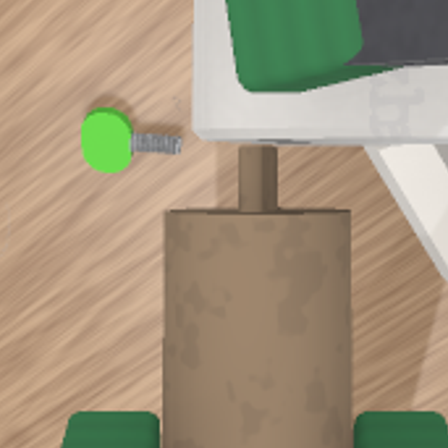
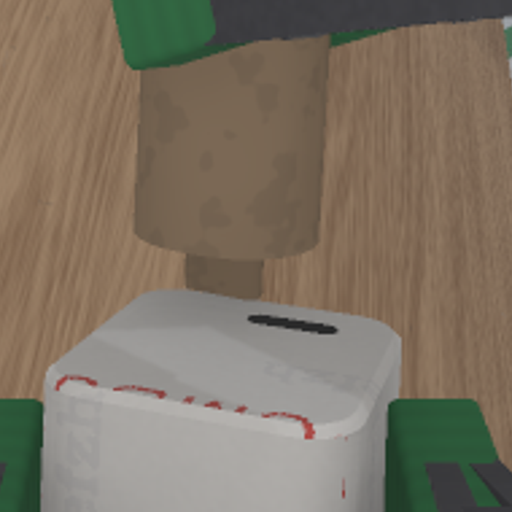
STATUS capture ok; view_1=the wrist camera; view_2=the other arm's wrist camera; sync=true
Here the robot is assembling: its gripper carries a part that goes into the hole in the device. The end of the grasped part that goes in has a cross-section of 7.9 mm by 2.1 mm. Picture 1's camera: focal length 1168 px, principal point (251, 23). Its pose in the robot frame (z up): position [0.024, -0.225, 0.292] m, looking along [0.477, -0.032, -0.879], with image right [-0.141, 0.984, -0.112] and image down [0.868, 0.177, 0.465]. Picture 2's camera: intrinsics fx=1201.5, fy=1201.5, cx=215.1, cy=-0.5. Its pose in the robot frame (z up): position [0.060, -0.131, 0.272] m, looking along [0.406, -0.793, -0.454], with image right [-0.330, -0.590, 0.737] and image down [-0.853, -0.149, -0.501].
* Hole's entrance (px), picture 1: (286, 141)
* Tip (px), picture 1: (258, 145)
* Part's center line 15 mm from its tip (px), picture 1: (258, 320)
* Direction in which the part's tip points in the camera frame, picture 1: [0.00, -0.99, 0.12]
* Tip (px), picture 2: (222, 292)
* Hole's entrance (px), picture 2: (292, 324)
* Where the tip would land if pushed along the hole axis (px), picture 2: (222, 293)
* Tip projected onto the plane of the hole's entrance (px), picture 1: (258, 144)
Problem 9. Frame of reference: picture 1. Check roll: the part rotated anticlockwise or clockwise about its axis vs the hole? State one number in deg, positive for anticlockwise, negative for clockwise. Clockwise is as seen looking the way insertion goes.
-7.1
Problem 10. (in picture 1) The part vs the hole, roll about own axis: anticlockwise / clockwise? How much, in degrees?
7.1° clockwise
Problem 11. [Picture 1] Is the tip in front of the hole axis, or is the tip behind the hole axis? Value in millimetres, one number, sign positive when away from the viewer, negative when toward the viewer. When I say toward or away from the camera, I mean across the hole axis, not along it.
9
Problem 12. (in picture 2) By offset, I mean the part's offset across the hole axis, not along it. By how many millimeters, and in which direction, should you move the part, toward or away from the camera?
7 mm toward the camera
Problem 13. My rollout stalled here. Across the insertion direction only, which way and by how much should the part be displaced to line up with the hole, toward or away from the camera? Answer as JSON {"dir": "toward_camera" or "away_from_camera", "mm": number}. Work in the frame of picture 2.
{"dir": "toward_camera", "mm": 7}
